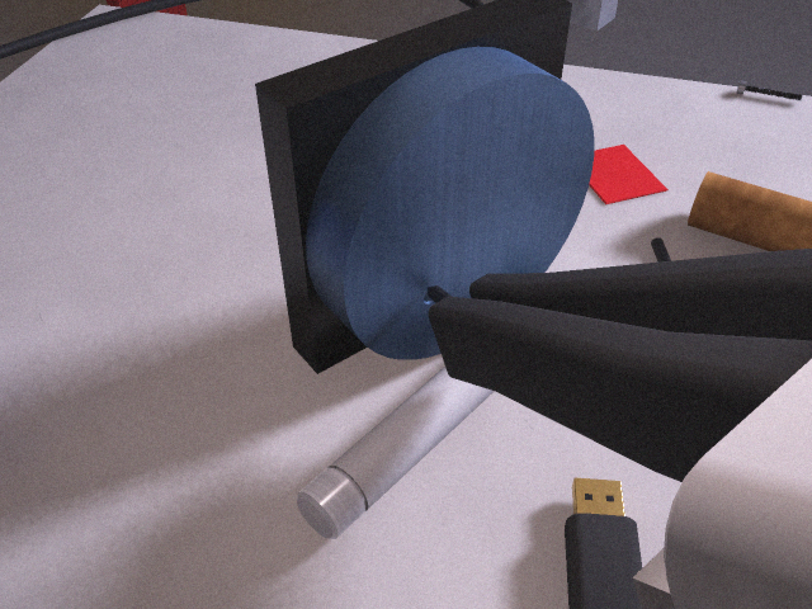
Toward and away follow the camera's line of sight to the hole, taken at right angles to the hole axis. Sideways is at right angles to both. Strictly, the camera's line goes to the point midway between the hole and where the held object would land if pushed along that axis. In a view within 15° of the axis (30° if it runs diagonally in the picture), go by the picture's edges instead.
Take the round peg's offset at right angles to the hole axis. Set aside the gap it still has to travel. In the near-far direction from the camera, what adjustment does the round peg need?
Move it farther from the camera.

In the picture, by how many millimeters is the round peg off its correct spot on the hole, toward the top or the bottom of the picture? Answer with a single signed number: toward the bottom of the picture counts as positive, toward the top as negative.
-1.1 mm

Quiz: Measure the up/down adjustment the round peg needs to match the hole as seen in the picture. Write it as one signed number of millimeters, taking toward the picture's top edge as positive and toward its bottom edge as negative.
-1.1 mm
